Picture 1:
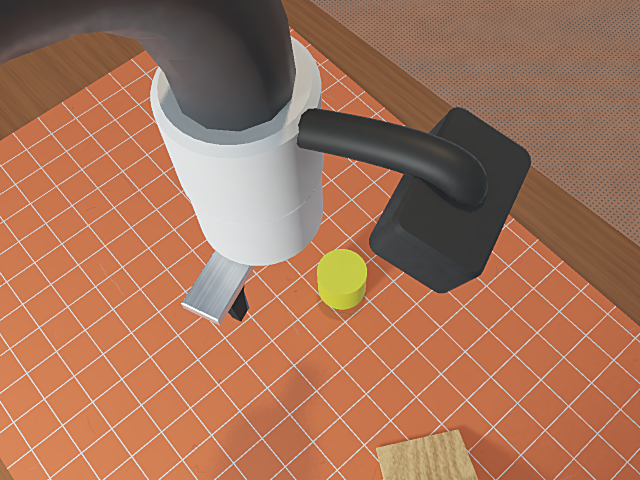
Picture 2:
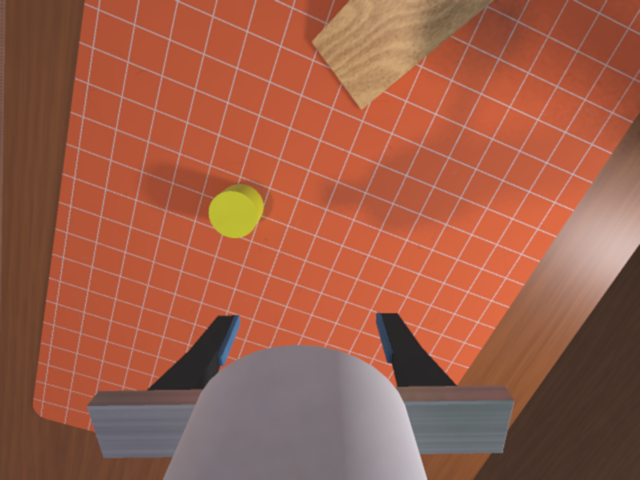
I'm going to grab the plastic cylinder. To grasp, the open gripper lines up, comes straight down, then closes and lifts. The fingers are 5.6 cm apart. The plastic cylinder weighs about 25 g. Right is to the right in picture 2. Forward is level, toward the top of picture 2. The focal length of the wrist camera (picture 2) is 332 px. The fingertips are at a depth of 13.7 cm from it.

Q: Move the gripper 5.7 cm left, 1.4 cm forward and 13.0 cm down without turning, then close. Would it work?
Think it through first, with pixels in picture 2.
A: Open fingertips: (202, 208) and (274, 207)
Their height above the table: 1.4 cm
Way in: clear.
The fingers overlap it by 1.4 cm from their tips.
Width at the pads: 3.4 cm
Once gripped, the pads press on it head-on.
Weight: about 25 g
Center of mass: (237, 210), 0.2 cm horizontally from the middle of where it's gripped
The pads can hold that.
Answer: Yes.

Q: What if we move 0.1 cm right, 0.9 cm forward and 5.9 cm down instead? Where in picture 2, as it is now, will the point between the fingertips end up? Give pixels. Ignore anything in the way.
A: (312, 246)

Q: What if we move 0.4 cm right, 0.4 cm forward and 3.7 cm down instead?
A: (318, 271)

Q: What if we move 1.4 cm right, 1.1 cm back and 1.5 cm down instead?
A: (340, 320)

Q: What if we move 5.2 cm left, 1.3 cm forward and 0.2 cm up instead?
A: (175, 292)
